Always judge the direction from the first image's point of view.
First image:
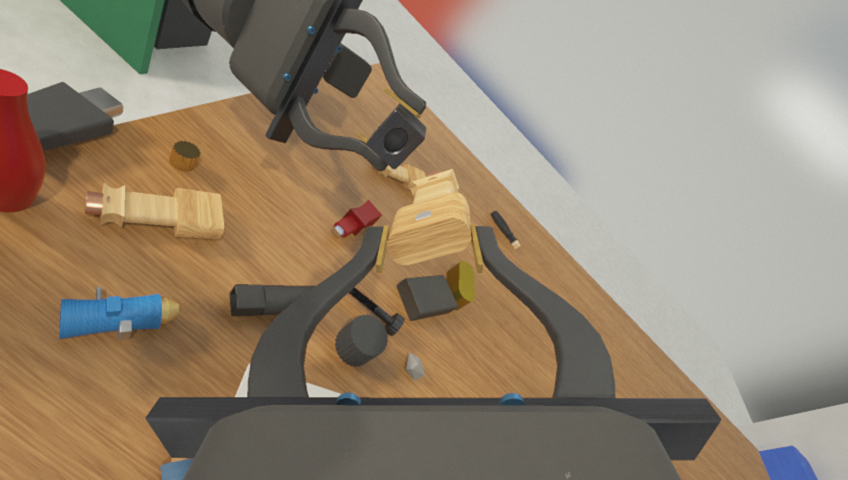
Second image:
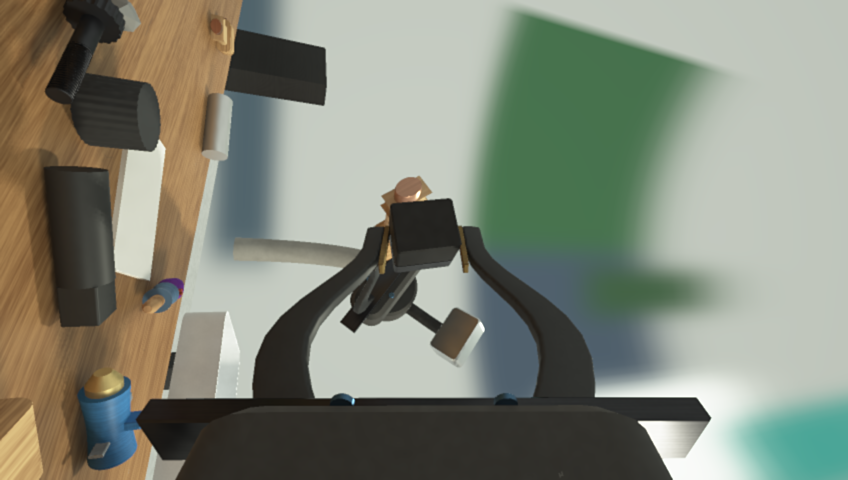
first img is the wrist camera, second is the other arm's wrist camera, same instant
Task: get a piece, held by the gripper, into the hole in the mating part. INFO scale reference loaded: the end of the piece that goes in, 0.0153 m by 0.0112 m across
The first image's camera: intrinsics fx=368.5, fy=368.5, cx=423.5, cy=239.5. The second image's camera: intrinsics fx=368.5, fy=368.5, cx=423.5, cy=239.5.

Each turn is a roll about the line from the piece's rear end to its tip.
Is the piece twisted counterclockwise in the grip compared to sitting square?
Yes
